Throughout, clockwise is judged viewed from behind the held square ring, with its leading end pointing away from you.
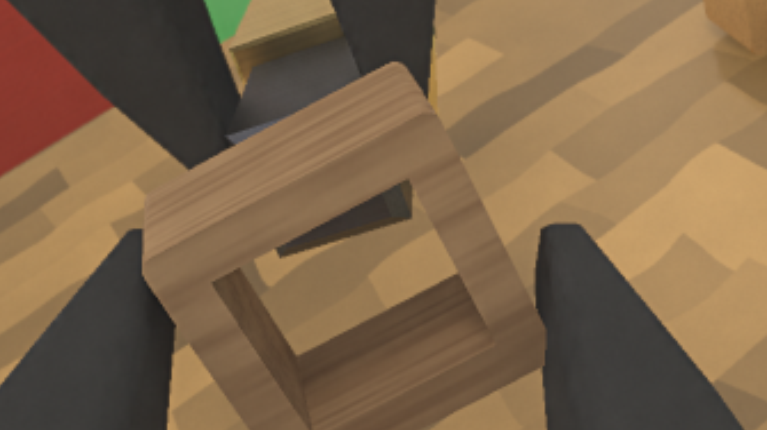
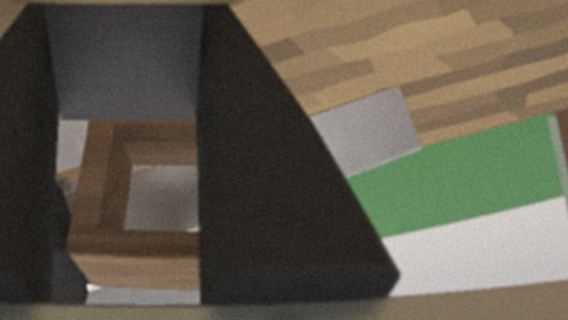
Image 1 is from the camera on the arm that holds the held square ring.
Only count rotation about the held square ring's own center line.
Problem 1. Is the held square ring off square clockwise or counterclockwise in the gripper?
counterclockwise
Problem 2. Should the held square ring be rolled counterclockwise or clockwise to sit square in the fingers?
clockwise
